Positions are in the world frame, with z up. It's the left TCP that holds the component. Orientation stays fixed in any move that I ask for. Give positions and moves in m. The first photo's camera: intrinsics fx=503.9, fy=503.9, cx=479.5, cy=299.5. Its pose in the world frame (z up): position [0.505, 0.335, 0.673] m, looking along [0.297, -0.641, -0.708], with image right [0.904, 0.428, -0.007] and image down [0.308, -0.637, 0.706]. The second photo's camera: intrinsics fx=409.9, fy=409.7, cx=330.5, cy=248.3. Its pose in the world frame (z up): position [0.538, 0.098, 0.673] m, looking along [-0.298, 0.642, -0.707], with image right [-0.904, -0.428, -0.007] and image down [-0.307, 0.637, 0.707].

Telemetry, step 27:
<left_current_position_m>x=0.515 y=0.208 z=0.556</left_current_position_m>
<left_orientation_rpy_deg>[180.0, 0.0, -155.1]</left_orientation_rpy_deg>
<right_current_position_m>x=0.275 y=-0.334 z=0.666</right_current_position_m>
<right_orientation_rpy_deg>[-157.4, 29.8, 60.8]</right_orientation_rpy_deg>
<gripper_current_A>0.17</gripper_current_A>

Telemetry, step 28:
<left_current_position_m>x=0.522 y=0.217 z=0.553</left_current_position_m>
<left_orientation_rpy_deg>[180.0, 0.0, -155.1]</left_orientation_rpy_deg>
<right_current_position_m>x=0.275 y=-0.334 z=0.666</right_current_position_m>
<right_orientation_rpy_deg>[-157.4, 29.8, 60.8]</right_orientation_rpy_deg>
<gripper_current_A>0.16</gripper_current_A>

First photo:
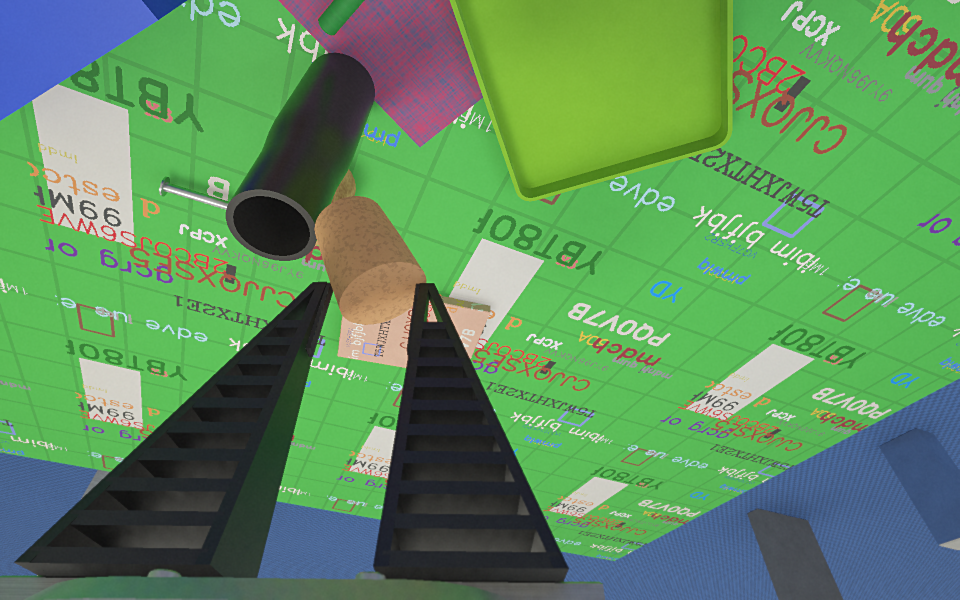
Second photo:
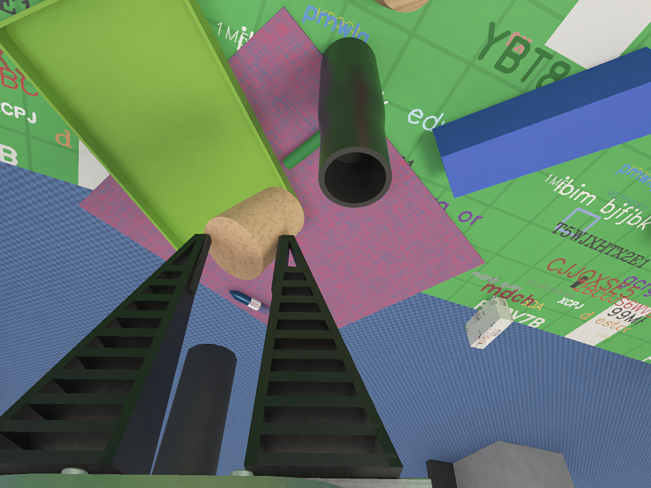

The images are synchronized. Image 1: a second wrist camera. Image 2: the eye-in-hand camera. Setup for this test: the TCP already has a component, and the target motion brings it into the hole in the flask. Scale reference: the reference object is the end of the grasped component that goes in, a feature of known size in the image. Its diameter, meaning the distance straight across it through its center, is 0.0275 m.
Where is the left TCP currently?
x=0.522 y=0.217 z=0.553
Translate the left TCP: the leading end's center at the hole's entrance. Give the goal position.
x=0.496 y=0.193 z=0.542
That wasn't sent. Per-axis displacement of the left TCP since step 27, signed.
x=0.007 y=0.009 z=-0.003
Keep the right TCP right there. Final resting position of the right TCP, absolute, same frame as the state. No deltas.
x=0.275 y=-0.334 z=0.666
